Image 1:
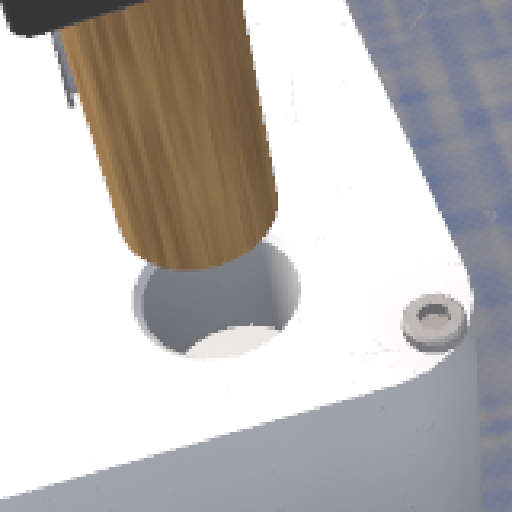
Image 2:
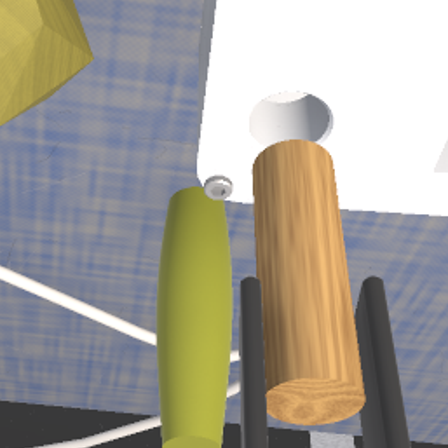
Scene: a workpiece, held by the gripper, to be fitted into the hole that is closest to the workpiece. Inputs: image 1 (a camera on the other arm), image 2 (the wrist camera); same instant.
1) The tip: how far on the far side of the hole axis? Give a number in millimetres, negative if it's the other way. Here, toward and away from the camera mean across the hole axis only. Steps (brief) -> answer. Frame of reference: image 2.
Image 2: tip at (292, 168), hole at (288, 125)
Image 1: tip at (198, 208), hole at (220, 289)
Let g be the gap along the axis, d the offset away from image 2's camera, and s the offset to the right in image 2
s ≈ 0.0 mm
In image 2 it looks 8.6 mm out along the axis: 0.69 g + 0.73 d = 8.6
In image 1 it looks -0.2 mm across the axis (right is positive): 0.96 d - 0.28 s = -0.2
Solving: g = 12.7 mm, d = -0.2 mm
Final answer: -0.2

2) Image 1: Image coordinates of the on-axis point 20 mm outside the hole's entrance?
(188, 157)

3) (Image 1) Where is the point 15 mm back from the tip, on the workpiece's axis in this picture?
(171, 99)

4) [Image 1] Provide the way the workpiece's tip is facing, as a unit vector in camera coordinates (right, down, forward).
[0.08, 0.66, 0.75]

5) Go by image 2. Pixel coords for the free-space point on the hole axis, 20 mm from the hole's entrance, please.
(294, 195)

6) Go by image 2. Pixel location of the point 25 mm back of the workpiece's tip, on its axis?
(301, 268)

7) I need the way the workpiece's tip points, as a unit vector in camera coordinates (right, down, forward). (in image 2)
[0.04, -0.77, 0.64]

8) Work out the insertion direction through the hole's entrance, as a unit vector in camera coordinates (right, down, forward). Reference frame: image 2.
[0.04, -0.77, 0.64]

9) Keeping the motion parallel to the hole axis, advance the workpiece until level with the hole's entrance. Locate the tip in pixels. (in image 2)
(288, 124)

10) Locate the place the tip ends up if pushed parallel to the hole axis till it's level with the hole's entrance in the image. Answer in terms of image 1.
(218, 290)
